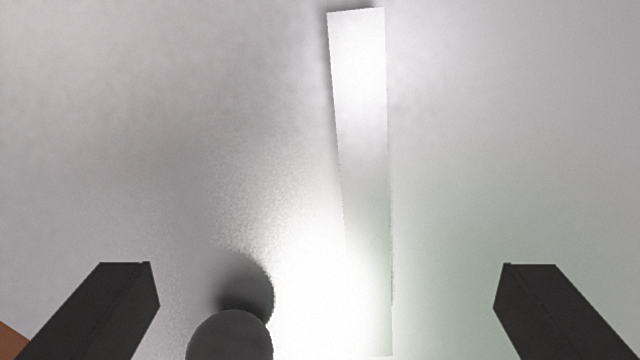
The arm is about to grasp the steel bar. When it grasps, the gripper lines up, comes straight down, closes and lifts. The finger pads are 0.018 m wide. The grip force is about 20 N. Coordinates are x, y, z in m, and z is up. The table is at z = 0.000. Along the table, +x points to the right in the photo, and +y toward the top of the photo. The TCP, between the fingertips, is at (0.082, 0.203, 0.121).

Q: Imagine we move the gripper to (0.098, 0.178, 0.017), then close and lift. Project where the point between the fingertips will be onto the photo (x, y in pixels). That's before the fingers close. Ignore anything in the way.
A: (351, 199)

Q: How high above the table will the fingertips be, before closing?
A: 0.017 m

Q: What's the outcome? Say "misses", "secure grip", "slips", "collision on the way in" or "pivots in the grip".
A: secure grip
